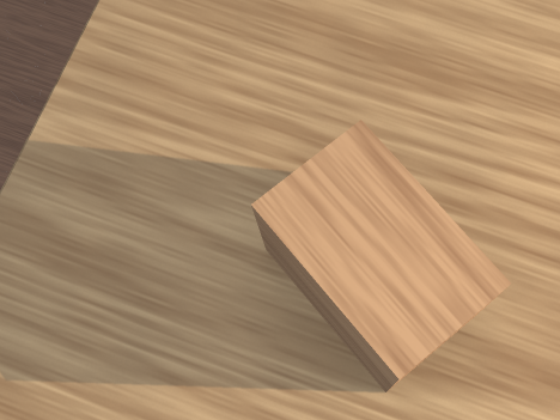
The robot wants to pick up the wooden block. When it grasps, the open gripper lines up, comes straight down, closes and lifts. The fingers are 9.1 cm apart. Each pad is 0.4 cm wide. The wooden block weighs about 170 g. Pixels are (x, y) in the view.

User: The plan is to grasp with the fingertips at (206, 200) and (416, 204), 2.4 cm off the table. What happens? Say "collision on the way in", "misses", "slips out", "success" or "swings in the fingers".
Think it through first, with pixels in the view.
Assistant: Way in: clear.
The fingers overlap it by 4.0 cm from their tips.
They meet a corner or a slope.
That's too steep for friction to hold.
Answer: slips out
